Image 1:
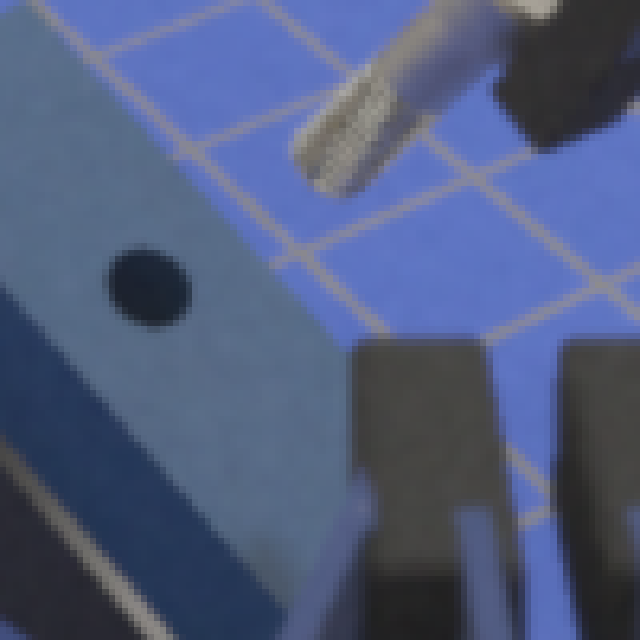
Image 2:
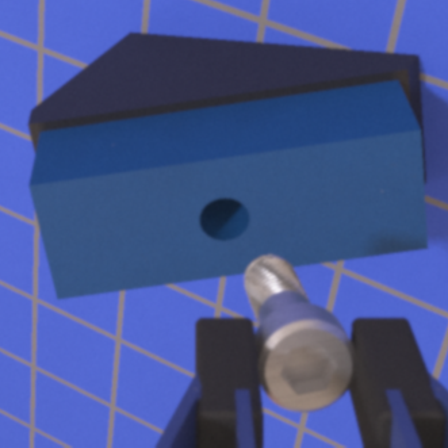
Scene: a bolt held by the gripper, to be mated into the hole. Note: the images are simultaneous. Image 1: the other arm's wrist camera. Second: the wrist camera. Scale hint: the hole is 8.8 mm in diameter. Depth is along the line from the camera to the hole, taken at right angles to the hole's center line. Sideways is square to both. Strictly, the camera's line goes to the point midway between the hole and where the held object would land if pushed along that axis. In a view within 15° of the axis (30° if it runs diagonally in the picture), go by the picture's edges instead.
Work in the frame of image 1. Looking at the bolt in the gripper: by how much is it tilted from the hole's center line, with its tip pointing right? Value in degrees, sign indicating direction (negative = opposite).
-9
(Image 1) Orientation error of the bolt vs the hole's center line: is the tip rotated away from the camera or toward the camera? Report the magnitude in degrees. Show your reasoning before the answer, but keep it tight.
If it were straight, the bolt would be seen about 38° from end-on
It's seen about 50° from end-on
Its back end leans 50 - 38 = 12° away from the camera, so its tip points toward the camera
Final answer: 12° toward
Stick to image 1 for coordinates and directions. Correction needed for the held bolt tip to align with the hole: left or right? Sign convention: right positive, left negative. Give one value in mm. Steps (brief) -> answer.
Tip at (325, 165), hole at (149, 287)
Gap along the axis ≈ 26.9 mm
Pushed straight in, it lands at (230, 305)
Its miss has a component of 77.4 px right
Scale that way ≈ 10.32 px/mm
Offset = 77.4 / 10.32 = 7.5 mm
Final answer: -7.5
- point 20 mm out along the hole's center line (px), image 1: (214, 183)
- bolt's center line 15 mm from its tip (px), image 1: (421, 73)
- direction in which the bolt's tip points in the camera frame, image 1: [-0.54, 0.60, 0.59]
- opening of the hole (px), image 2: (224, 219)
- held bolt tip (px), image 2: (269, 278)
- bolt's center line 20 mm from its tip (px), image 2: (293, 333)
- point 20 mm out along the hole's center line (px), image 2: (231, 287)
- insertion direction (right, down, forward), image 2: [-0.02, -0.46, 0.89]
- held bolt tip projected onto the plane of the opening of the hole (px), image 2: (255, 187)
